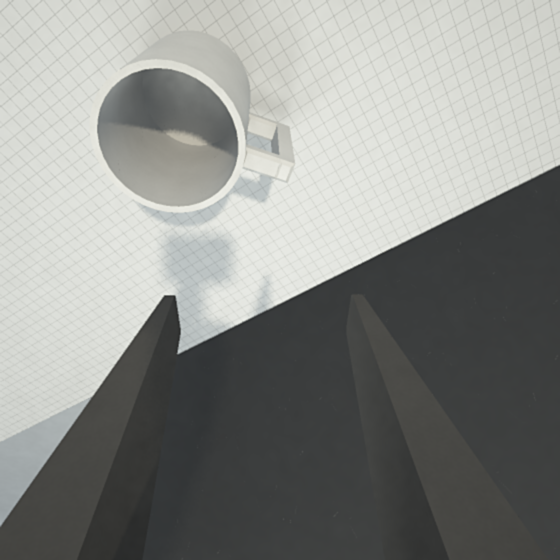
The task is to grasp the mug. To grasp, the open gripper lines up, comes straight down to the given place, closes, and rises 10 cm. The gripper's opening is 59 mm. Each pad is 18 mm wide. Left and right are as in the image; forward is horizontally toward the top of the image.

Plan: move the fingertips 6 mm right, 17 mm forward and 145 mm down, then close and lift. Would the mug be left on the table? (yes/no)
no

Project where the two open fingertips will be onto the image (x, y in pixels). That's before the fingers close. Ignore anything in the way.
(223, 130) and (322, 131)

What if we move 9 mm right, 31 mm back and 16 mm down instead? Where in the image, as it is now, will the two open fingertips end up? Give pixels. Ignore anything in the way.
(216, 343) and (357, 342)

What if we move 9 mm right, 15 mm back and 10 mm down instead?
(211, 325) and (363, 324)

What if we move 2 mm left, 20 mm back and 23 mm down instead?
(187, 314) and (329, 314)
